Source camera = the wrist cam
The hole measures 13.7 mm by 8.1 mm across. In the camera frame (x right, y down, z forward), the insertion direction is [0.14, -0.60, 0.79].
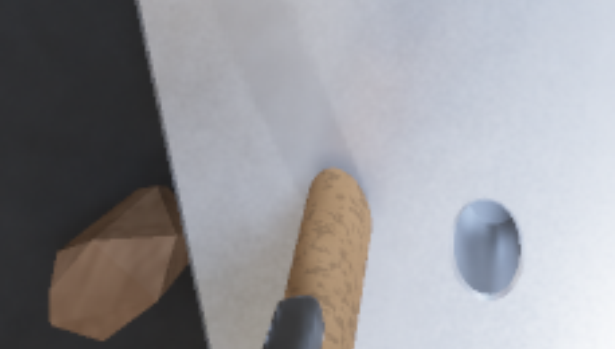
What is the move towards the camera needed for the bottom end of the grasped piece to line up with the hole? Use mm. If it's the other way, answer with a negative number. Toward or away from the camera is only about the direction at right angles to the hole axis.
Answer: -2
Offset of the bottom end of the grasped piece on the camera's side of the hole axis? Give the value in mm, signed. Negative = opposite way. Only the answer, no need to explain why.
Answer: 2
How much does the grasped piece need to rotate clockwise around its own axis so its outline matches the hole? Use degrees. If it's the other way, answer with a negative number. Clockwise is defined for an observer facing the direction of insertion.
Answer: 3
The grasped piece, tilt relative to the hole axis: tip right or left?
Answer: left
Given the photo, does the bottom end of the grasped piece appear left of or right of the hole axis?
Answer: left
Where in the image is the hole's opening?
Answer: (486,250)
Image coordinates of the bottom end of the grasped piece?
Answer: (339,216)
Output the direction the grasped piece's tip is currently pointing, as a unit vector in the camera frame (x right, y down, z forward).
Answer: [0.09, -0.60, 0.80]
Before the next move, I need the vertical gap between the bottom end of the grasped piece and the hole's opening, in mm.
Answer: 1
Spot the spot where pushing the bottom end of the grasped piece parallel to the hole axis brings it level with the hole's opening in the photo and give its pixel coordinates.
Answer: (341,210)
